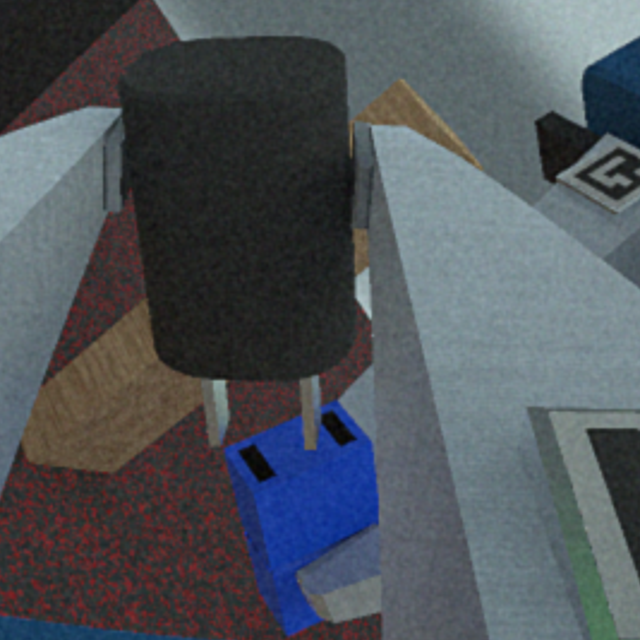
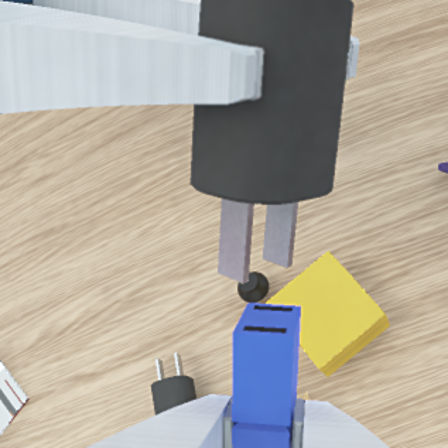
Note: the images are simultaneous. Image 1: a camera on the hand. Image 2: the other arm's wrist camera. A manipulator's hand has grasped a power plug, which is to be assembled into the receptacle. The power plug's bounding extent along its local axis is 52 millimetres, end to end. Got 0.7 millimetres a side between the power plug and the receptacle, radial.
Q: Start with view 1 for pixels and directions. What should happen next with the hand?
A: Tilt the power plug's tail end 5° left and 5° to the near side, pivoting on its tip. Turn it 33° counterclockwise, as seen from its tail end. Move the power plug 3.9 mm right and 4.9 mm to the far side. Then guide it straight in.
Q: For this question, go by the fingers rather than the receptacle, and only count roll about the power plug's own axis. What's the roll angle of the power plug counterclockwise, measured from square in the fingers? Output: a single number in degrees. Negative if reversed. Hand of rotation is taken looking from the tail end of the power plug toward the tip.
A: -5
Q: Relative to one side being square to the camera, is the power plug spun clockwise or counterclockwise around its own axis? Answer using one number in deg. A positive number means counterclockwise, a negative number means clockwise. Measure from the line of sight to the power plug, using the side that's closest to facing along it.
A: -12
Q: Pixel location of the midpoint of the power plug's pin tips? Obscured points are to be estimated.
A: (266, 435)
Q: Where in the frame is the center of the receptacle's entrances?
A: (297, 445)
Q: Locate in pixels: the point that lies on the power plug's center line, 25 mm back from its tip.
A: (251, 273)
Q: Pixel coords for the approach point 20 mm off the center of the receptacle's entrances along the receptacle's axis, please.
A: (277, 337)
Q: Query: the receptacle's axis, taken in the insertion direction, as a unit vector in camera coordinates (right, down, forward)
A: [0.14, 0.87, 0.48]
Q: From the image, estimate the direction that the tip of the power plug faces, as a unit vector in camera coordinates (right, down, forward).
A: [0.07, 0.92, 0.39]
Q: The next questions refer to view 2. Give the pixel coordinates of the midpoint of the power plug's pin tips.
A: (255, 271)
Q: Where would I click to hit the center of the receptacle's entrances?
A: (269, 318)
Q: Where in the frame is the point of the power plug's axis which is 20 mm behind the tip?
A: (263, 167)
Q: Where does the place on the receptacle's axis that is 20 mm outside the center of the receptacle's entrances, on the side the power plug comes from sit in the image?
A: (272, 211)
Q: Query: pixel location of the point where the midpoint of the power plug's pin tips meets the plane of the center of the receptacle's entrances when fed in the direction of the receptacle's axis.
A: (254, 309)
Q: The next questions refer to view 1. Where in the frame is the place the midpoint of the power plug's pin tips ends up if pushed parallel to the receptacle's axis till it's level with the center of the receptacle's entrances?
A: (274, 474)
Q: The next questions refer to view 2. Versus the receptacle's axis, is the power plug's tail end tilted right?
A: yes
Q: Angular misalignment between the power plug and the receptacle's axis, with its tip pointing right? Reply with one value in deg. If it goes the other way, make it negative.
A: -3
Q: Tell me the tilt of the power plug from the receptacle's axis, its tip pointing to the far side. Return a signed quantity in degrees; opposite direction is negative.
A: +7
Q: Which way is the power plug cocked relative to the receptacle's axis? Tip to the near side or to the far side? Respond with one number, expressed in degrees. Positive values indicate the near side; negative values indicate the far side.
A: -7
